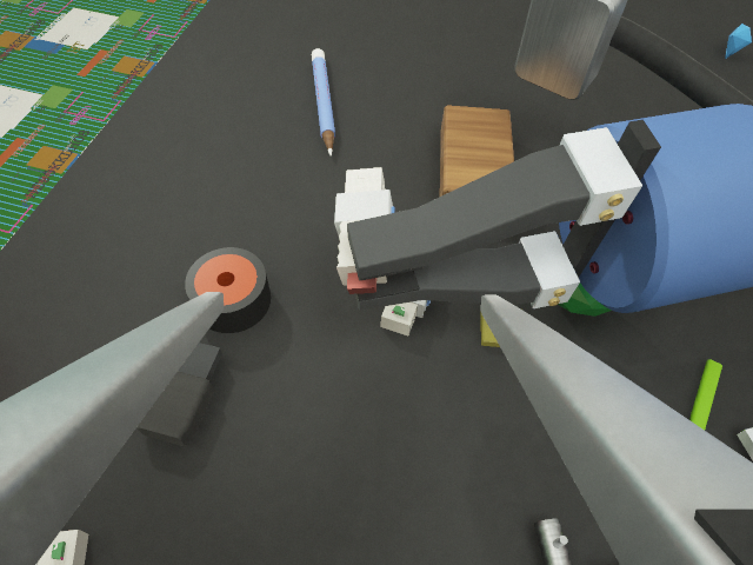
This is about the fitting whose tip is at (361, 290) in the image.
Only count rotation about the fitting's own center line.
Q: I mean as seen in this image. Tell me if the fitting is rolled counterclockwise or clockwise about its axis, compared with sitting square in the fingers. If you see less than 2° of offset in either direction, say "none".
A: Counterclockwise
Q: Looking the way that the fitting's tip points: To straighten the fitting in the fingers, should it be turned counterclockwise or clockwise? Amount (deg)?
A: Counterclockwise, 9°
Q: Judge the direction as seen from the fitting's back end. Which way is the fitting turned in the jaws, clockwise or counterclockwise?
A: Clockwise
